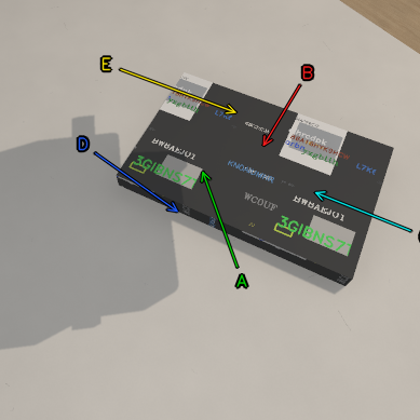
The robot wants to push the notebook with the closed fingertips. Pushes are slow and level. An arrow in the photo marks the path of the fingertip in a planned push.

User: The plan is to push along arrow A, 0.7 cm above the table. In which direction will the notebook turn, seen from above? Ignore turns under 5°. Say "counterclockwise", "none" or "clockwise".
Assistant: clockwise
